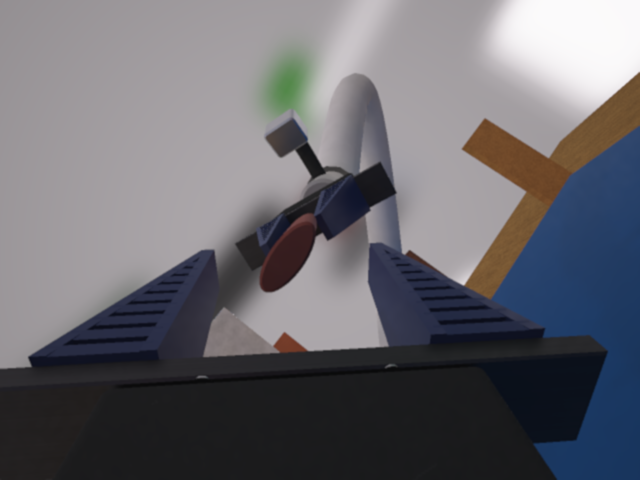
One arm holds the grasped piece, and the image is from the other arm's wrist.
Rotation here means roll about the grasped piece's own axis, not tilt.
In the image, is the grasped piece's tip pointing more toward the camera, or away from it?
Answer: Toward

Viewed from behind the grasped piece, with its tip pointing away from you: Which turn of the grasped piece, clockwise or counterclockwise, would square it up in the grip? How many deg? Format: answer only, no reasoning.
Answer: Counterclockwise, 25°

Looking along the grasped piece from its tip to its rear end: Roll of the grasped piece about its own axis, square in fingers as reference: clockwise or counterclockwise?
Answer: Counterclockwise

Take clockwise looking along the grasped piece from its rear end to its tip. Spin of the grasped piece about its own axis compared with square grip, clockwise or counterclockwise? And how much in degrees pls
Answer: Clockwise, 25°

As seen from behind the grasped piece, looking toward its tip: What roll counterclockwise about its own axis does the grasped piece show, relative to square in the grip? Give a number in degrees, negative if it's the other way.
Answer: -25
